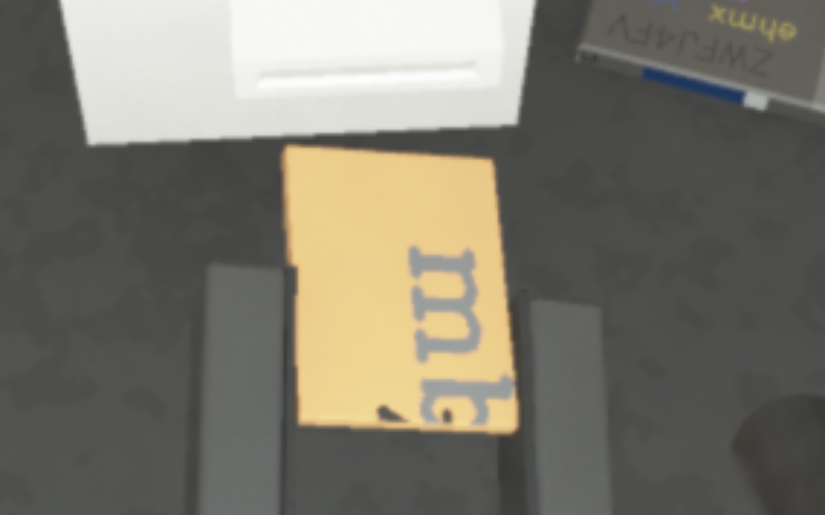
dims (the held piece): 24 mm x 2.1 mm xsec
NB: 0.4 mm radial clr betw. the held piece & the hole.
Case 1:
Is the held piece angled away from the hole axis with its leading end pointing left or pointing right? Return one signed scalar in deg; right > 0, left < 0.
0
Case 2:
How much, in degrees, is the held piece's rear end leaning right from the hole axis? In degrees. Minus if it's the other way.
0
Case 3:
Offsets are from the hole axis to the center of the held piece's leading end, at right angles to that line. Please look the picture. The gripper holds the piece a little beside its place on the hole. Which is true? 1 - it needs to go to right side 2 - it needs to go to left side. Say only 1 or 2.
2
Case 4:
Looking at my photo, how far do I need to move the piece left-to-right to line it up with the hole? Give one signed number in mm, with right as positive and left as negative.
-2 mm
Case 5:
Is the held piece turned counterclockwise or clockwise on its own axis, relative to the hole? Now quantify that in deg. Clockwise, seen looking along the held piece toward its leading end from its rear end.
14° clockwise
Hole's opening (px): [367, 74]
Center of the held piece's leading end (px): [387, 156]
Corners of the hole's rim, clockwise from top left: [260, 73], [474, 63], [473, 75], [261, 85]
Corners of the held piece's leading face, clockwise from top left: [286, 145], [492, 158], [486, 167], [282, 153]
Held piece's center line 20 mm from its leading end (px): [399, 320]
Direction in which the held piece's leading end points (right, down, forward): [-0.04, -0.86, 0.50]
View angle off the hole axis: 61°
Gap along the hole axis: 11 mm
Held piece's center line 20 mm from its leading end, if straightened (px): [399, 320]
